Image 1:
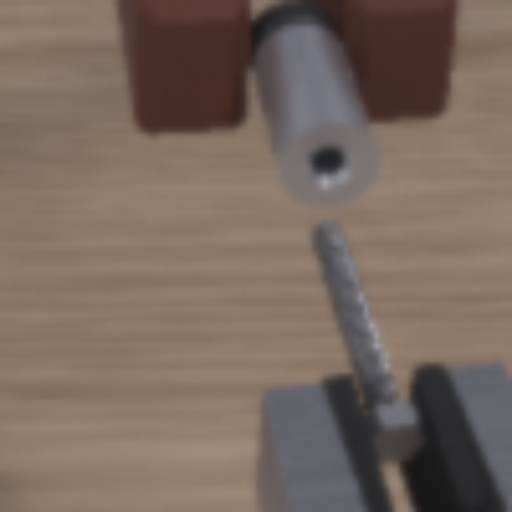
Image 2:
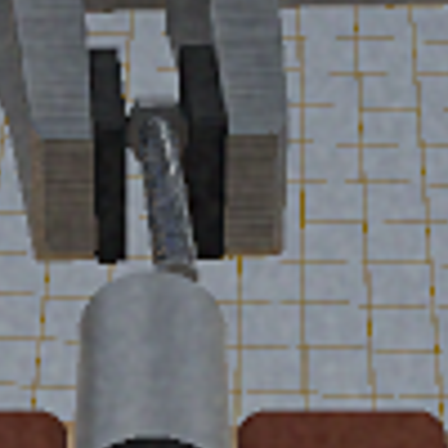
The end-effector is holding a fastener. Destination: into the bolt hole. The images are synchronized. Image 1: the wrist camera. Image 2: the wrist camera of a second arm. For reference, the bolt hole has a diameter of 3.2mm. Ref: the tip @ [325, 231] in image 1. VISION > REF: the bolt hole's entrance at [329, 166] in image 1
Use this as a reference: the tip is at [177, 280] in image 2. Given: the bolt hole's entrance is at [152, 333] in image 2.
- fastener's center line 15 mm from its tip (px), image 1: [365, 352]
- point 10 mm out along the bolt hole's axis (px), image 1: [349, 232]
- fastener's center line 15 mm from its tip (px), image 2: [163, 181]
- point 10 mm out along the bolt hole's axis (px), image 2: [152, 249]
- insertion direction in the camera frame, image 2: [0.00, 0.63, -0.77]
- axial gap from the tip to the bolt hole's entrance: 8.1 mm
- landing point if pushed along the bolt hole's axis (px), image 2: [178, 348]
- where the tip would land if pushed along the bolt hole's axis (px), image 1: [310, 178]
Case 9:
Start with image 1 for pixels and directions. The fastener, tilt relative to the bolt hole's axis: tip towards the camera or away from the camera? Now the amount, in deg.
5° towards
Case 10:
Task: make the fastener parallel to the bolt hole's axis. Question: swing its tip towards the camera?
no
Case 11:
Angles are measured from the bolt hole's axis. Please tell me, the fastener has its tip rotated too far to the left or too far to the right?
Too far to the left.
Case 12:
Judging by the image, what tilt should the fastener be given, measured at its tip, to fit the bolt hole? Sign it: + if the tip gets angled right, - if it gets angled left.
2°
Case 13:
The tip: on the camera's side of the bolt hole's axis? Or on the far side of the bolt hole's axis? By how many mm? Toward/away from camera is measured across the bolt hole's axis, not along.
0.7 mm to the far side
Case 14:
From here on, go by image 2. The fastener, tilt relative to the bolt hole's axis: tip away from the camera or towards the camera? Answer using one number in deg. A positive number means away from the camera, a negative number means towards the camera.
-4
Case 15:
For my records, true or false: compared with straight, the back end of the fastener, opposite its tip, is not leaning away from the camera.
False
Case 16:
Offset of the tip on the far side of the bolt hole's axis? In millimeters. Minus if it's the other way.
1.2
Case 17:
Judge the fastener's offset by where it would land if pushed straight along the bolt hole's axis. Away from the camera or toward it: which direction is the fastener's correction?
Toward the camera.
